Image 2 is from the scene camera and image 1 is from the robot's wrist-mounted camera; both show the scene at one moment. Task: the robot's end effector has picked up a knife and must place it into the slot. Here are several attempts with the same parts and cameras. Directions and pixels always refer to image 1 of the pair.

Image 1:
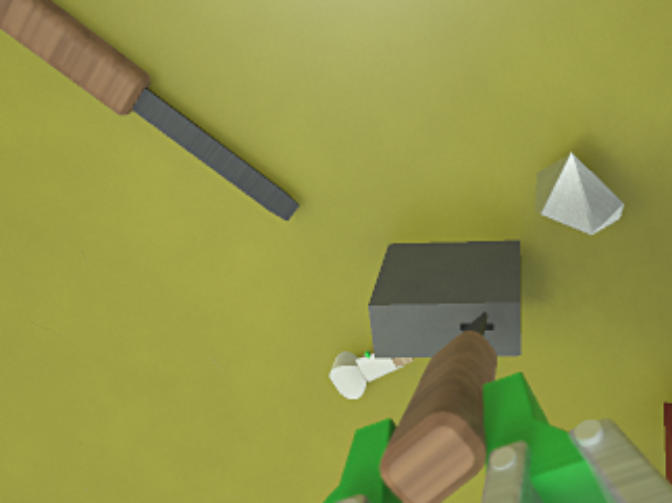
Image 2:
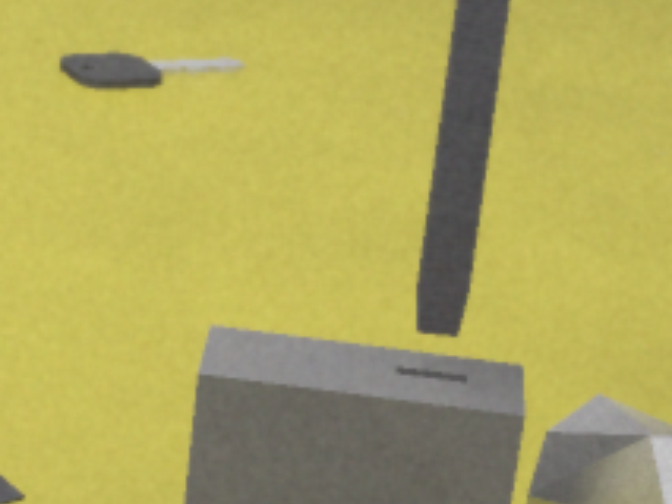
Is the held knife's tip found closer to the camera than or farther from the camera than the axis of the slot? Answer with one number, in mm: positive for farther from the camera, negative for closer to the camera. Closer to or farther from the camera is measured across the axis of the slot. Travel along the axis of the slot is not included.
-6
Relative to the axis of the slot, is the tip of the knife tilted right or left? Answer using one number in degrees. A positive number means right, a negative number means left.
2
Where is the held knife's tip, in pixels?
(476, 320)
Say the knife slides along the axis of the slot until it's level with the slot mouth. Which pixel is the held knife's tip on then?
(476, 313)

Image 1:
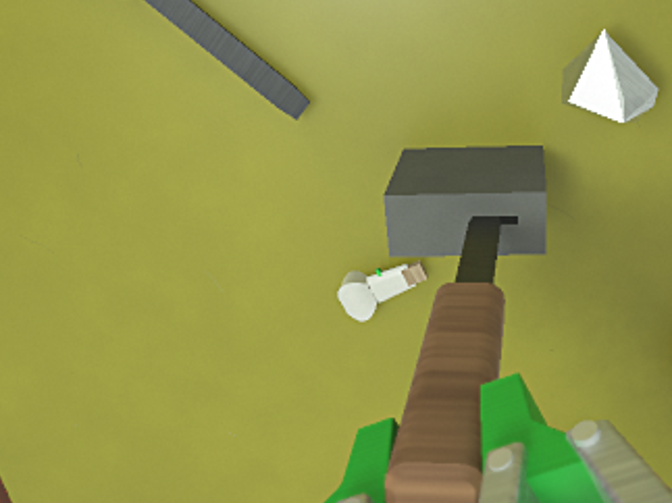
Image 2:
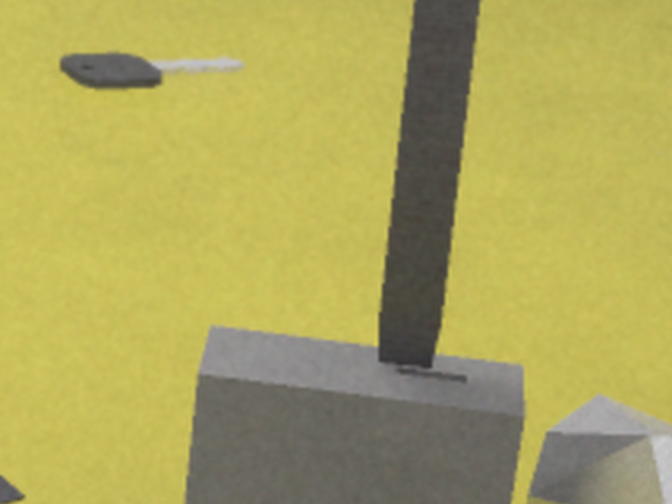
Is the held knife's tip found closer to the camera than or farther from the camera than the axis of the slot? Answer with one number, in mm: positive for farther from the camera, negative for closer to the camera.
-1
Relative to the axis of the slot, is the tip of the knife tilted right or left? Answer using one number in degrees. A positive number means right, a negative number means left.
1
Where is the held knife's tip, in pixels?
(485, 217)
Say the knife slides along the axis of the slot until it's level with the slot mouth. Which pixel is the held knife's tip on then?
(486, 216)
